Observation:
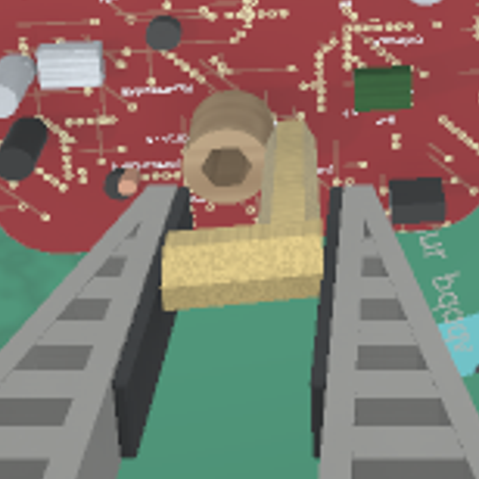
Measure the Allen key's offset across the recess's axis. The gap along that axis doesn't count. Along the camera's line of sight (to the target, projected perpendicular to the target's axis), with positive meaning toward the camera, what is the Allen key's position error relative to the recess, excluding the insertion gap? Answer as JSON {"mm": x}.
{"mm": 8}
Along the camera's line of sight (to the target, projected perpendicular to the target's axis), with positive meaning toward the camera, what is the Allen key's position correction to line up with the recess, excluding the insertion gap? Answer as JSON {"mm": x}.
{"mm": -8}
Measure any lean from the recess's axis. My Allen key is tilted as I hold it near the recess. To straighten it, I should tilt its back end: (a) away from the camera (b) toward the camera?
a
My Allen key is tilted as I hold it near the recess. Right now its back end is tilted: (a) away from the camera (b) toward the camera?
b
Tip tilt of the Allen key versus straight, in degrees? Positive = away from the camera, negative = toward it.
+19°
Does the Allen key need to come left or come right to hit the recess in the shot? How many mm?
Left, 10 mm
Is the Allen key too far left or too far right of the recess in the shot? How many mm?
Right, 10 mm
